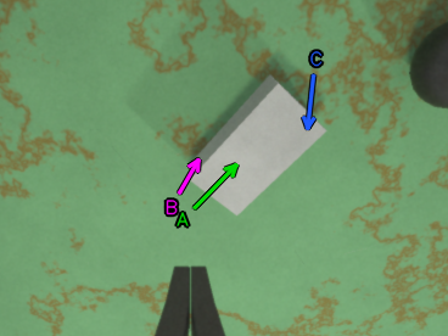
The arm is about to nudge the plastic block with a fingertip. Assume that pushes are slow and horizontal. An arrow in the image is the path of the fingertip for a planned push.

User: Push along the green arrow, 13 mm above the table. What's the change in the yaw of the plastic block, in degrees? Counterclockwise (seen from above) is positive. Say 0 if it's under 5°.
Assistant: 0
